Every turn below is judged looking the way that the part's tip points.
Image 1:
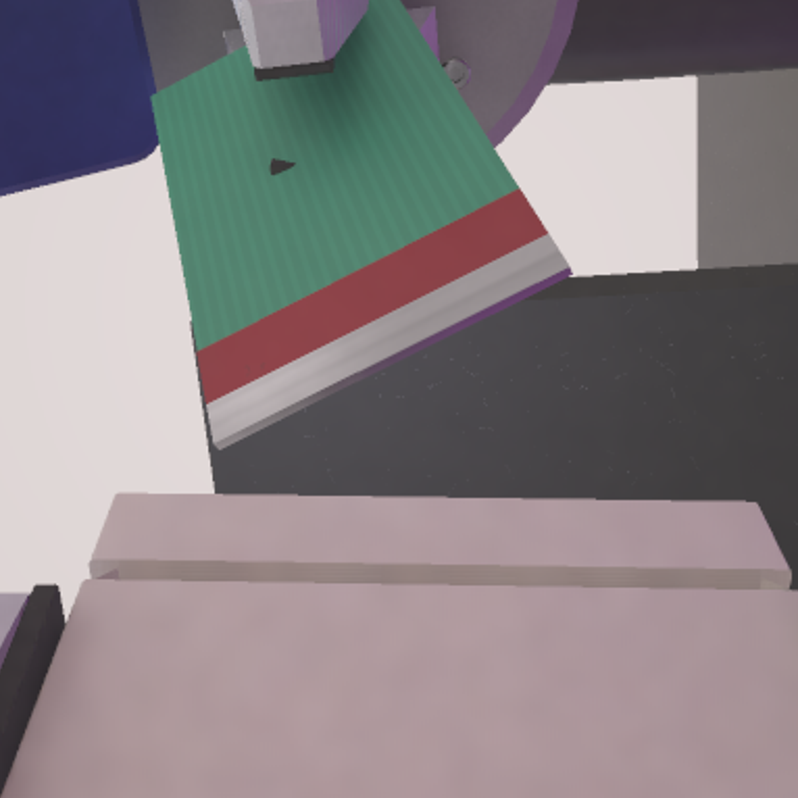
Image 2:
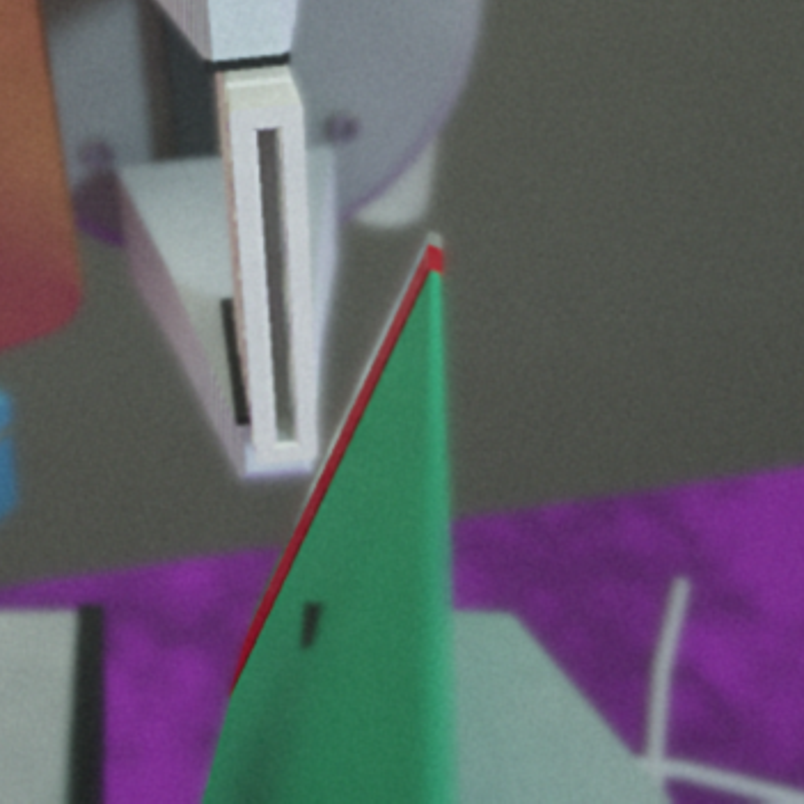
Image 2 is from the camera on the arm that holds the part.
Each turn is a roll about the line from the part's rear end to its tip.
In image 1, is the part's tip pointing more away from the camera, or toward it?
toward

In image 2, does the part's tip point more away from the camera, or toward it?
away

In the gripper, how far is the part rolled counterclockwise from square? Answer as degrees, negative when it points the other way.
-20
